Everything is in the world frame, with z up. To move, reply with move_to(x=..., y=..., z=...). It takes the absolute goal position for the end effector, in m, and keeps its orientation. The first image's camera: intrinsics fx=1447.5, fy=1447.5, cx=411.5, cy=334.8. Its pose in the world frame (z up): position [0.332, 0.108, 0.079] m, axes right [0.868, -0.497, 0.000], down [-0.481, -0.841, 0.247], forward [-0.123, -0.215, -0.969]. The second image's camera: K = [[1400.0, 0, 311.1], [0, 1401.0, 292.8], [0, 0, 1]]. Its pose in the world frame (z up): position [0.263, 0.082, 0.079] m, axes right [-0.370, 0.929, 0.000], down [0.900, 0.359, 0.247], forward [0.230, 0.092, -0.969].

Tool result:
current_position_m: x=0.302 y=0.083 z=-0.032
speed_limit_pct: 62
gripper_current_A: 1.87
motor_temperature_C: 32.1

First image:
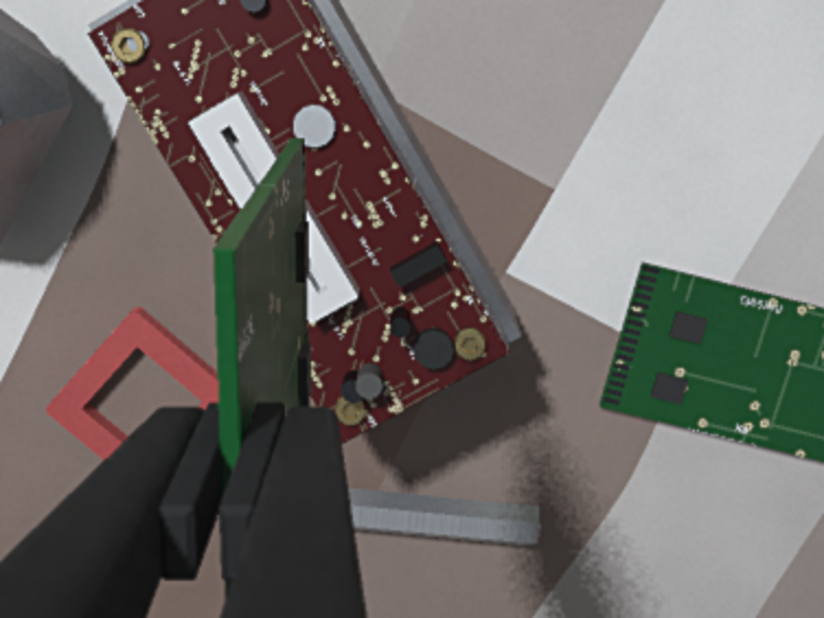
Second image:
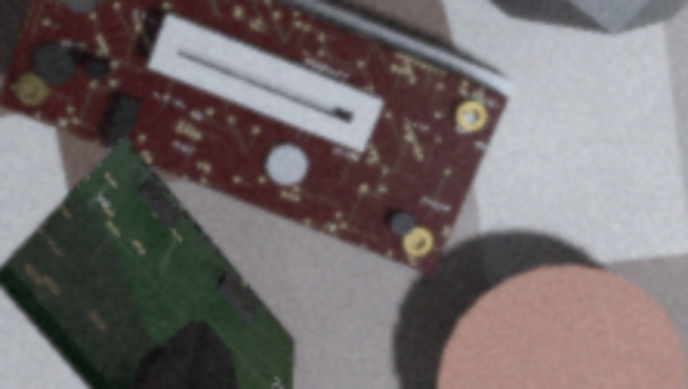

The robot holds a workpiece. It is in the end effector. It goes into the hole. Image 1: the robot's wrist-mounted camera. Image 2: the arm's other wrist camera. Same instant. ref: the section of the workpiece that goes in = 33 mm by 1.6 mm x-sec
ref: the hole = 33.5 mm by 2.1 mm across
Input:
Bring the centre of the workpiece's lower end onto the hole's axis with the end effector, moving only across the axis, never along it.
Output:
move_to(x=0.290, y=0.083, z=-0.032)
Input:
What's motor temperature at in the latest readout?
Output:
32.1 C
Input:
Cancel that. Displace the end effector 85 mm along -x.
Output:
move_to(x=0.217, y=0.083, z=-0.032)
